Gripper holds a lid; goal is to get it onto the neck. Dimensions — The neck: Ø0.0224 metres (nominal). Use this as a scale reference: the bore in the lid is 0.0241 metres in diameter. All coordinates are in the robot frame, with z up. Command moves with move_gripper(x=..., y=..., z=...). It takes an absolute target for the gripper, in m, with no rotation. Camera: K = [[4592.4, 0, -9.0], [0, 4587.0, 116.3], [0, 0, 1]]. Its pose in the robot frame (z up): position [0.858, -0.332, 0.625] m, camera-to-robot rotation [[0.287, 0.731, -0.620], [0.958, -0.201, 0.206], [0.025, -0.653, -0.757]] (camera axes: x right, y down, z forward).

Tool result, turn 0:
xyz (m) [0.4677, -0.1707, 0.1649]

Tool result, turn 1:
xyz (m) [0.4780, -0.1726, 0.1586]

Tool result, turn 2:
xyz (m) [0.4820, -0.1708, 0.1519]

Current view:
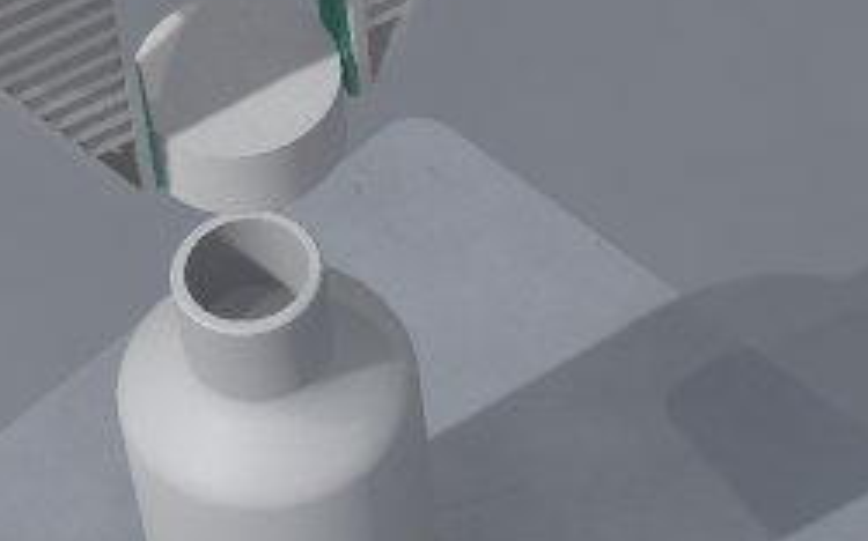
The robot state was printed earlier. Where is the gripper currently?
[0.4820, -0.1708, 0.1519]

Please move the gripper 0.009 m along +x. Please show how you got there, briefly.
Now at [0.4820, -0.1708, 0.1519]
Move by [0.0090, 0.0000, 0.0000]
x: 0.4820 + 0.0090 = 0.4910
y: -0.1708 + 0.0000 = -0.1708
z: 0.1519 + 0.0000 = 0.1519
So: move_gripper(x=0.4910, y=-0.1708, z=0.1519)

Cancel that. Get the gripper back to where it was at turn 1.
move_gripper(x=0.4780, y=-0.1726, z=0.1586)

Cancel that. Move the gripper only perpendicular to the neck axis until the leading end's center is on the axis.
move_gripper(x=0.4723, y=-0.1719, z=0.1517)
